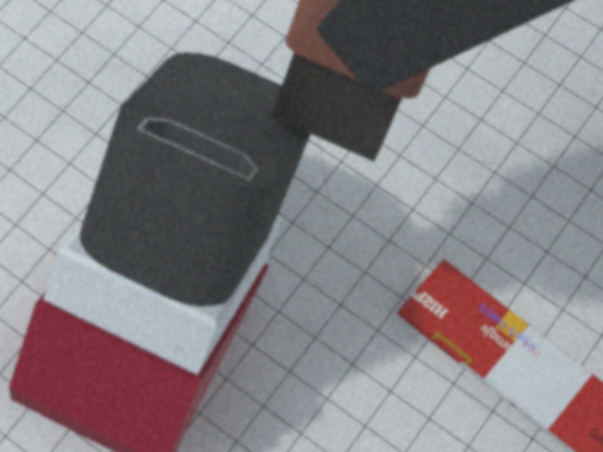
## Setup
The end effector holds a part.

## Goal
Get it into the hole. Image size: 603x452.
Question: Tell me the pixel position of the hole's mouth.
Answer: [199, 145]

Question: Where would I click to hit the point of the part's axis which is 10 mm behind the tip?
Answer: [341, 92]

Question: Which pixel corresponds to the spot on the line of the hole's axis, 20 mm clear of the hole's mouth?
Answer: [231, 58]

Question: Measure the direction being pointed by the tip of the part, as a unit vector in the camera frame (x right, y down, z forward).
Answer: [-0.20, 0.74, 0.65]

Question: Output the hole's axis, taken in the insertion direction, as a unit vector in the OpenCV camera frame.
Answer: [-0.26, 0.80, 0.53]

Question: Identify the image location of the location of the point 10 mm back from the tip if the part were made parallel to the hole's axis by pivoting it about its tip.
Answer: [344, 89]

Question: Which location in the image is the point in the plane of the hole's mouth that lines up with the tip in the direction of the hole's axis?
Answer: [321, 143]

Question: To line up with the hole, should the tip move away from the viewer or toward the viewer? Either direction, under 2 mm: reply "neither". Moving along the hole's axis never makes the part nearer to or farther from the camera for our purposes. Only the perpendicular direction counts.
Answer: toward

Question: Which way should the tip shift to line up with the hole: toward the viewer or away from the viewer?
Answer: toward

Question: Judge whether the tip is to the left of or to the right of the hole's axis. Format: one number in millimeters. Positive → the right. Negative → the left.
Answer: 22

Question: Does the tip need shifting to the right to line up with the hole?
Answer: no

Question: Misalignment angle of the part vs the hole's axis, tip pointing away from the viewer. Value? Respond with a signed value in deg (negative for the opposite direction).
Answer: 8

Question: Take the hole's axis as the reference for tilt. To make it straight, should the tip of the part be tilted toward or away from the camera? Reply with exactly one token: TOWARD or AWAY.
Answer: TOWARD

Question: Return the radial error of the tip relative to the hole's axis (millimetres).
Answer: 30
